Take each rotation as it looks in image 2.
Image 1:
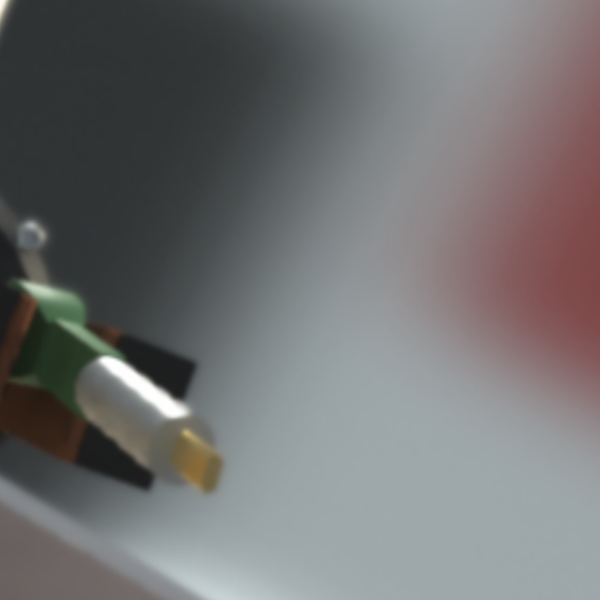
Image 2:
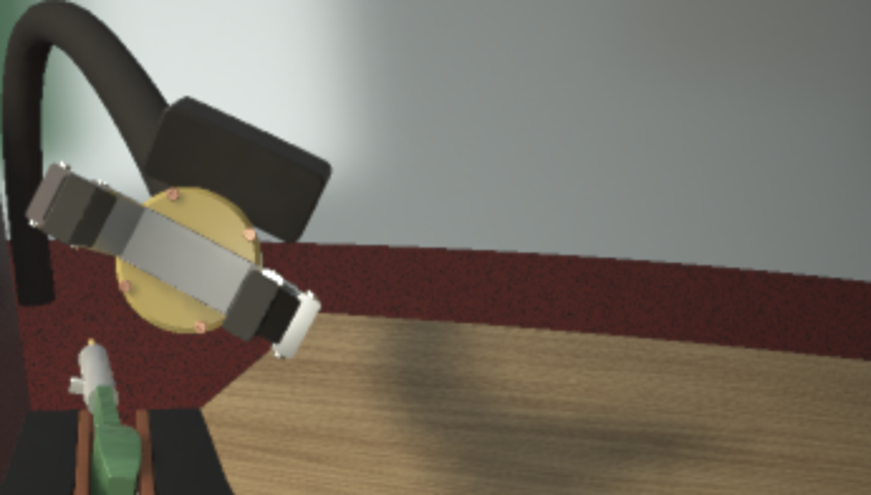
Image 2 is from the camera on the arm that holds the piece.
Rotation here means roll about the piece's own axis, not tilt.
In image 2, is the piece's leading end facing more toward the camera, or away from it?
away
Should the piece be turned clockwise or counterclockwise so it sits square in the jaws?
counterclockwise
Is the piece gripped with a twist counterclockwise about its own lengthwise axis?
no
